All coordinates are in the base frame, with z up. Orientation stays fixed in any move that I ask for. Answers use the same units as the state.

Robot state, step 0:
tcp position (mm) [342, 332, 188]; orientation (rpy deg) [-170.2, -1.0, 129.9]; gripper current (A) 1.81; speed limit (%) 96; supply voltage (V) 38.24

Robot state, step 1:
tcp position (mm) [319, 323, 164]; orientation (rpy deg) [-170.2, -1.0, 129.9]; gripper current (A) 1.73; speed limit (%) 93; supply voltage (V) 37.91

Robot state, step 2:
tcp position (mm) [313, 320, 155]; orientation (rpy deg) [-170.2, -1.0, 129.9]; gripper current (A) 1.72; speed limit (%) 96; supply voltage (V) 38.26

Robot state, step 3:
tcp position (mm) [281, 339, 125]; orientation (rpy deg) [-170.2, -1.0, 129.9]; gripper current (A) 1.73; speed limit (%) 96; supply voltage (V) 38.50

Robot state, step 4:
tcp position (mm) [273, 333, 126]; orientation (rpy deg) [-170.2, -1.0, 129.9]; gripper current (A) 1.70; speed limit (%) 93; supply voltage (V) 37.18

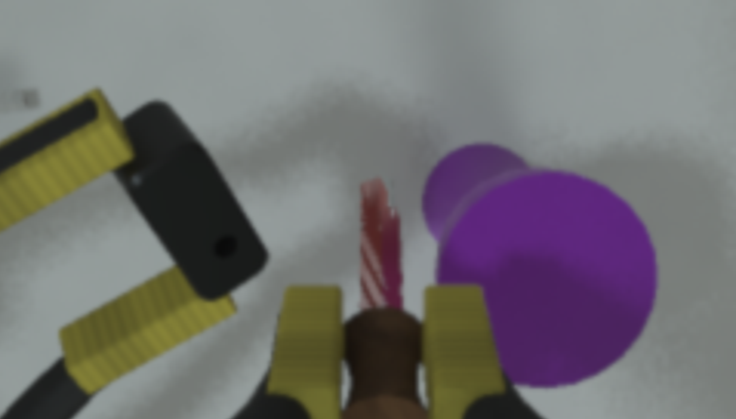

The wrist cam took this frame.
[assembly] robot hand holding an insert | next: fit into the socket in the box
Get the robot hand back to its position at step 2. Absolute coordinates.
[313, 320, 155]

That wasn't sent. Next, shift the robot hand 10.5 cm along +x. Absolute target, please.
[378, 333, 126]

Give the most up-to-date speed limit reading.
93%
